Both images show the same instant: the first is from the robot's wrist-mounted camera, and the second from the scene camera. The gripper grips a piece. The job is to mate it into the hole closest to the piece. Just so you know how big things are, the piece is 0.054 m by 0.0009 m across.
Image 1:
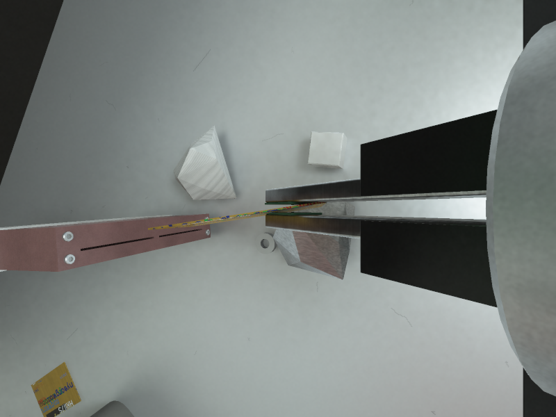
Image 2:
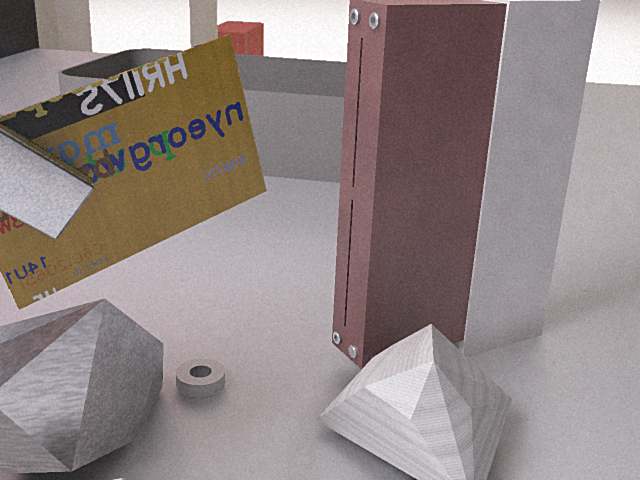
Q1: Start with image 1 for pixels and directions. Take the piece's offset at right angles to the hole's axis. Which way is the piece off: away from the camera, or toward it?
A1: toward
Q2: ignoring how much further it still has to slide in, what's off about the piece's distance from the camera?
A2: it's too close
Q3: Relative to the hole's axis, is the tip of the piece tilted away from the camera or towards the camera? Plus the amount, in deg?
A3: towards, 15°
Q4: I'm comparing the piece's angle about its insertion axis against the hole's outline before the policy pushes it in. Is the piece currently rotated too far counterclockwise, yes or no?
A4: No.
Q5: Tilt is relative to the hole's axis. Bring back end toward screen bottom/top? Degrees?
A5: Toward screen bottom, 6°
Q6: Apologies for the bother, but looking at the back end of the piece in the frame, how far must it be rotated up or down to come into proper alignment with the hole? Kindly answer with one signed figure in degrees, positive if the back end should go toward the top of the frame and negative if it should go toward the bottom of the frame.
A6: -6°
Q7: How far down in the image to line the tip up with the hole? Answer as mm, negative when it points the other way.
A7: 8.5
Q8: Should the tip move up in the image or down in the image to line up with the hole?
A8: down
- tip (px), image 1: [173, 227]
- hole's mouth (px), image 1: [122, 242]
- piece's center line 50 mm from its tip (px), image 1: [259, 214]
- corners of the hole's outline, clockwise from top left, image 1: [82, 248], [152, 236], [152, 238], [82, 250]
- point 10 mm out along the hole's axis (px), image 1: [133, 242]
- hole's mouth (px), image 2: [357, 115]
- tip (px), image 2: [249, 116]
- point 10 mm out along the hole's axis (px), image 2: [333, 117]
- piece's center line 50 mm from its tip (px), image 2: [104, 178]
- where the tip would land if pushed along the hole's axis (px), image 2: [372, 106]
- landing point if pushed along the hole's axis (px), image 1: [114, 229]
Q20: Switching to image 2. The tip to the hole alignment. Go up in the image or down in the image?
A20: down
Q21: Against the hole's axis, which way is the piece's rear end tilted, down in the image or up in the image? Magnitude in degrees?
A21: down, 16°
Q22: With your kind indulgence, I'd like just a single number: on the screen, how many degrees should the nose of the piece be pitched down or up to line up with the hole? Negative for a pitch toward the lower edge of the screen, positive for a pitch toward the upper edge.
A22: -16°
